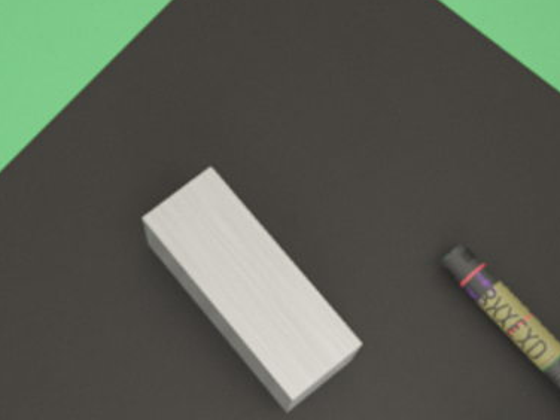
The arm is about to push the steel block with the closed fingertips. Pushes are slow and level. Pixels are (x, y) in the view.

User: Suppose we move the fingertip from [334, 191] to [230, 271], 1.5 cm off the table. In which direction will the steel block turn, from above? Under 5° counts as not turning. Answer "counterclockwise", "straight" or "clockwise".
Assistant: counterclockwise
